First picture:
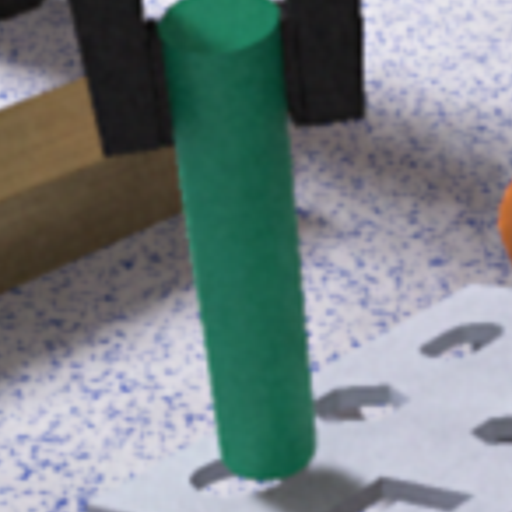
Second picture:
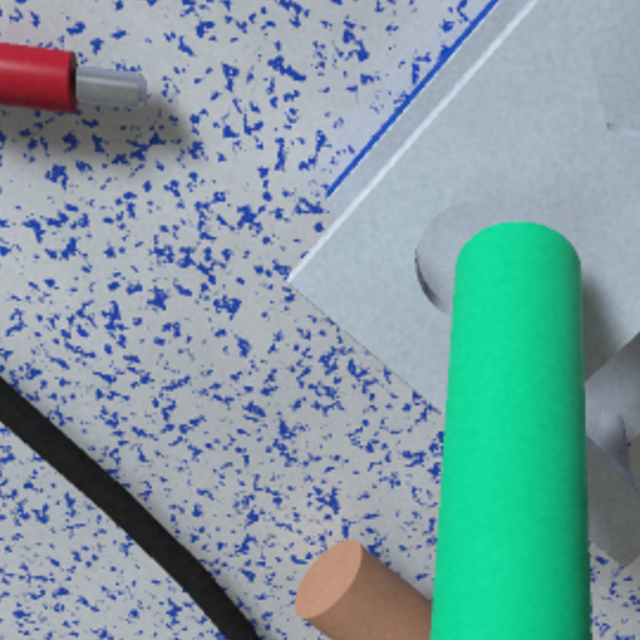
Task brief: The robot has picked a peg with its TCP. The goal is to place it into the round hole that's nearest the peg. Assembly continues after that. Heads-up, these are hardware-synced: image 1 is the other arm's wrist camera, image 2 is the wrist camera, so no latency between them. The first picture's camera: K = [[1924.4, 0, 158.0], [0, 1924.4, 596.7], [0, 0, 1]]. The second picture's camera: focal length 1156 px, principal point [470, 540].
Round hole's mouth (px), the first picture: [239, 474]
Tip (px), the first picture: [268, 446]
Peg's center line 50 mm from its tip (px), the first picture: [240, 213]
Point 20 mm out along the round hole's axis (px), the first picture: [224, 366]
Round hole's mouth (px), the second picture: [478, 263]
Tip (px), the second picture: [518, 272]
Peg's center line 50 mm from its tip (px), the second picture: [512, 577]
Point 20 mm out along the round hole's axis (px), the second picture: [473, 317]
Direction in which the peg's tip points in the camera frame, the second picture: [0.04, -0.81, 0.59]
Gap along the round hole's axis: 4.2 mm
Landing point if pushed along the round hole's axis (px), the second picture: [518, 262]
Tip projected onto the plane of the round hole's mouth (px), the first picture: [270, 469]
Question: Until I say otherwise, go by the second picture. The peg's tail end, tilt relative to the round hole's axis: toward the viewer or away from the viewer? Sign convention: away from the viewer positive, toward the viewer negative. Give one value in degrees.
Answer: 21
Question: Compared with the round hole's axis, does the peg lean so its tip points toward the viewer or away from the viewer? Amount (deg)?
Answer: Toward, 21 deg
